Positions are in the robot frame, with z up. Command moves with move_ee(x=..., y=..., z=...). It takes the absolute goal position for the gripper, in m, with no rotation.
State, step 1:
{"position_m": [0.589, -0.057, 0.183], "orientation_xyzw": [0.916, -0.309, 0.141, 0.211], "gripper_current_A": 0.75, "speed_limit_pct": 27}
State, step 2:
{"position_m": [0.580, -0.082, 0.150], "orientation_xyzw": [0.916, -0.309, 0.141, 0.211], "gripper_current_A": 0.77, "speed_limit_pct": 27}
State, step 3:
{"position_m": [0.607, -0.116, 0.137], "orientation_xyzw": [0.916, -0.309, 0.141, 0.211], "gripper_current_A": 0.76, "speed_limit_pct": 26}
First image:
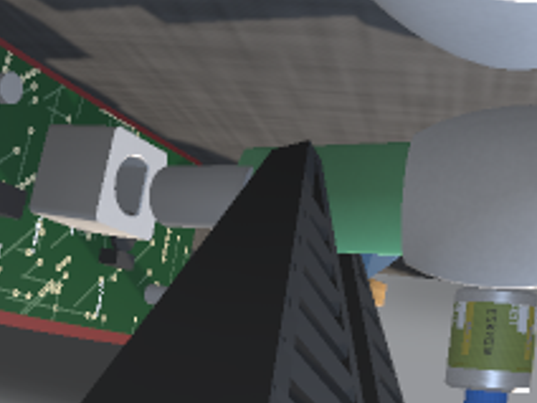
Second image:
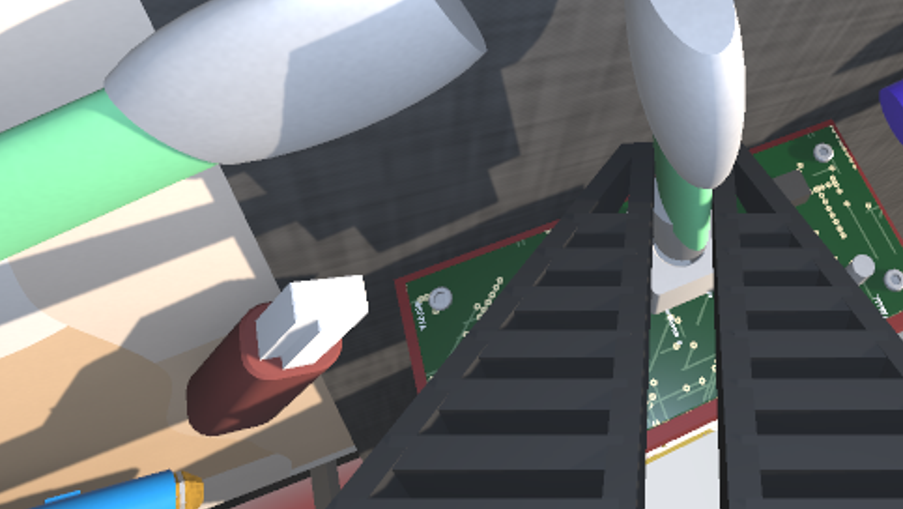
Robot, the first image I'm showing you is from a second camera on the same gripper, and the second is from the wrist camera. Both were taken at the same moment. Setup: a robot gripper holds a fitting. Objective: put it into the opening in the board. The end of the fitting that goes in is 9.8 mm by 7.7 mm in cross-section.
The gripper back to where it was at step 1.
move_ee(x=0.589, y=-0.057, z=0.183)
